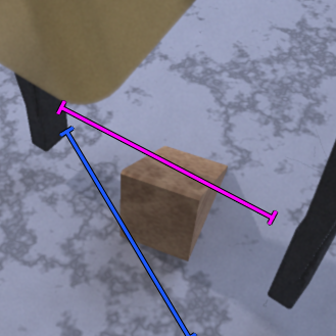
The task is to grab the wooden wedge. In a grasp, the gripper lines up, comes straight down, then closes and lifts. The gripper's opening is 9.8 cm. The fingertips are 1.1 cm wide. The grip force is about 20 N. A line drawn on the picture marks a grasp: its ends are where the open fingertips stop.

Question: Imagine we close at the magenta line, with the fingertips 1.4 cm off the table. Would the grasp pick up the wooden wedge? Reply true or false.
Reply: true
